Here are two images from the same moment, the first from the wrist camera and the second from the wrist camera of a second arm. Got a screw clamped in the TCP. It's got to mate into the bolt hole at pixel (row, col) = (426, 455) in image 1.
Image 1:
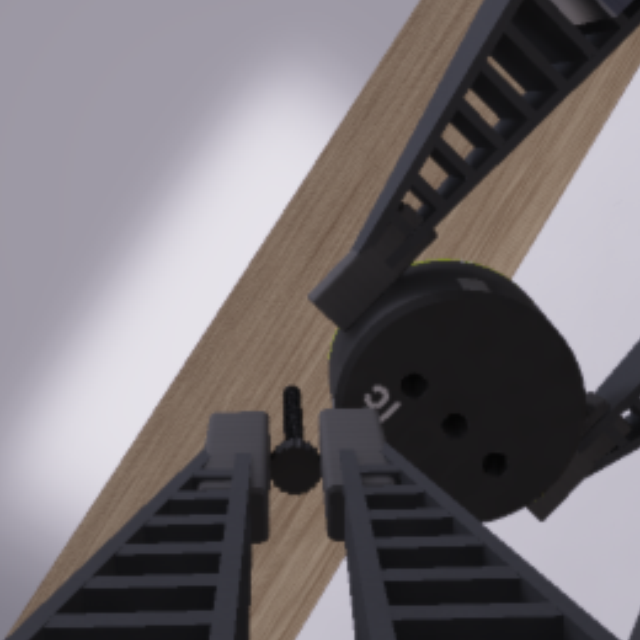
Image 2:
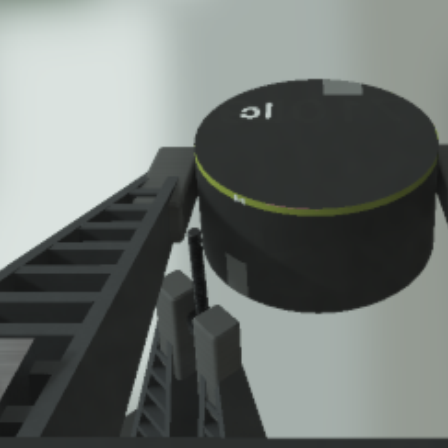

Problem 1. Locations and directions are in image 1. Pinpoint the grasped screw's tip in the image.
(291, 393)
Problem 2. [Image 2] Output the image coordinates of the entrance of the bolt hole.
(321, 226)
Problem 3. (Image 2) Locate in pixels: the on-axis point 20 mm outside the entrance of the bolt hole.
(322, 308)
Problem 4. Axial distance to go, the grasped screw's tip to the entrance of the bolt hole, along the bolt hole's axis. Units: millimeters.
11 mm
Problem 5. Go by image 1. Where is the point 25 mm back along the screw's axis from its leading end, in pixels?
(295, 467)
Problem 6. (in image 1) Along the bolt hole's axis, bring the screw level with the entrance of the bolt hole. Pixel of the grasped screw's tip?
(290, 368)
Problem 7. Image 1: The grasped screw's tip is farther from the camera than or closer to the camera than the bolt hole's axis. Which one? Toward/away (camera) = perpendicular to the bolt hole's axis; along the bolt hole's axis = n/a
Closer
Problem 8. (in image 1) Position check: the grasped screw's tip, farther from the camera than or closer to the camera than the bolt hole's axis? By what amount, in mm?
Closer, 16 mm
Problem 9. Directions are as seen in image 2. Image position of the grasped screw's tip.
(193, 231)
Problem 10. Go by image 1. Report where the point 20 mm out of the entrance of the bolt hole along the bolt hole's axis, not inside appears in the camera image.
(477, 480)
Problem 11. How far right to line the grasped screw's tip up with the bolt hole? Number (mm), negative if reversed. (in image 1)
25
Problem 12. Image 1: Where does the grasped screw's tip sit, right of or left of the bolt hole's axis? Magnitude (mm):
Left, 25 mm
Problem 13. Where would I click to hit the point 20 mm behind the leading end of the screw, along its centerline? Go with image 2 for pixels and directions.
(201, 305)
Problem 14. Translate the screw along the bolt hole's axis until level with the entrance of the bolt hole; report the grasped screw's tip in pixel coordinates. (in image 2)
(190, 188)
